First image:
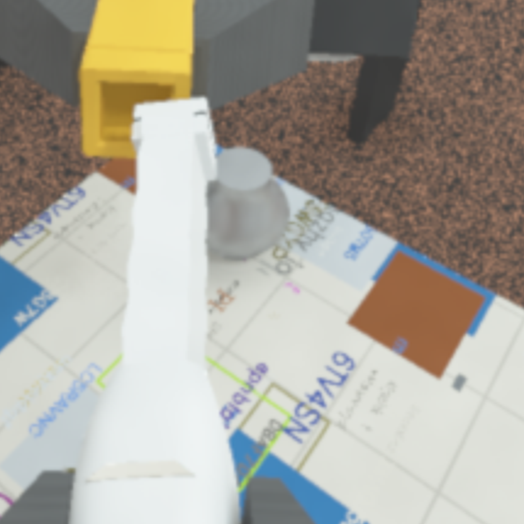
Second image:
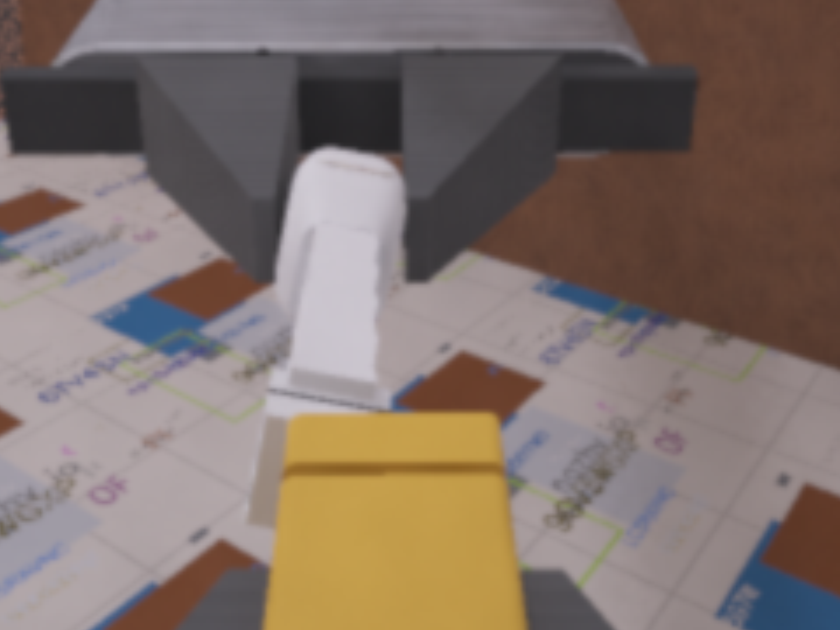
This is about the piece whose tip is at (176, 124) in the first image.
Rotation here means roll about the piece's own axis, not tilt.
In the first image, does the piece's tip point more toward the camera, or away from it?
away
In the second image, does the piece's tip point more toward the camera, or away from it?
toward
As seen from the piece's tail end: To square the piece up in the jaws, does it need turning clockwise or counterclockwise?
clockwise
